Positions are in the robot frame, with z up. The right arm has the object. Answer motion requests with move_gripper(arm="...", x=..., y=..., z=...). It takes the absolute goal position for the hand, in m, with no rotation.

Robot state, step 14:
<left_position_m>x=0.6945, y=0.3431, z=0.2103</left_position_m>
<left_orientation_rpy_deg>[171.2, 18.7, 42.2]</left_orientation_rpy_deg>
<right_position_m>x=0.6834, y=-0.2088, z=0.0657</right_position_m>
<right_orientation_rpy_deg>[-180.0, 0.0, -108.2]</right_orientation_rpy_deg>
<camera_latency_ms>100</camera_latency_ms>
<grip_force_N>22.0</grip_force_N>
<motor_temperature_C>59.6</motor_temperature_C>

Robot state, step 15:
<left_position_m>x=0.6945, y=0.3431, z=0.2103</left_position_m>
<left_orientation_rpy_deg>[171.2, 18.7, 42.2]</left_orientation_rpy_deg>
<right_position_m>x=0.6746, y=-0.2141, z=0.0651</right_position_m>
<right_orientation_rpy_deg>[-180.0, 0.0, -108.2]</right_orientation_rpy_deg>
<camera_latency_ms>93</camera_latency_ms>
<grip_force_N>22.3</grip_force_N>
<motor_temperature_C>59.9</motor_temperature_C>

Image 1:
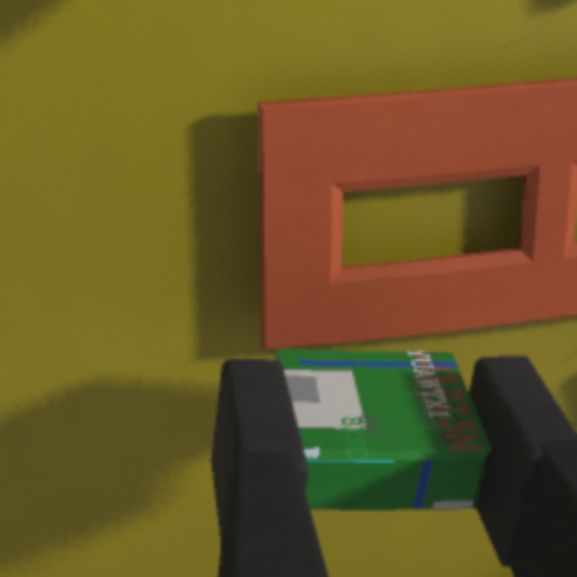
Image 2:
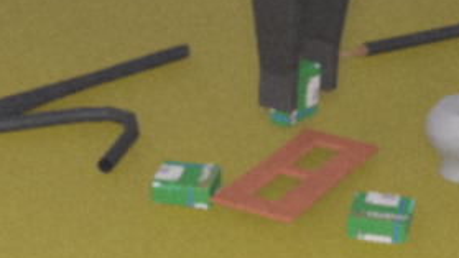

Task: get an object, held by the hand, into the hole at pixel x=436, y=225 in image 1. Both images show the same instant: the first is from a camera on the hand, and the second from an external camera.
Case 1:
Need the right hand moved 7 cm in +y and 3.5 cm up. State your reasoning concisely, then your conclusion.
Now at x=0.6746, y=-0.2141, z=0.0651
Move by x=0.0000, y=0.0700, z=0.0350
x: 0.6746 + 0.0000 = 0.6746
y: -0.2141 + 0.0700 = -0.1441
z: 0.0651 + 0.0350 = 0.1001
Final answer: move_gripper(arm="right", x=0.6746, y=-0.1441, z=0.1001)
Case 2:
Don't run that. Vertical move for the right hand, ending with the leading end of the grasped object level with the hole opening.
move_gripper(arm="right", x=0.6746, y=-0.2141, z=0.0574)
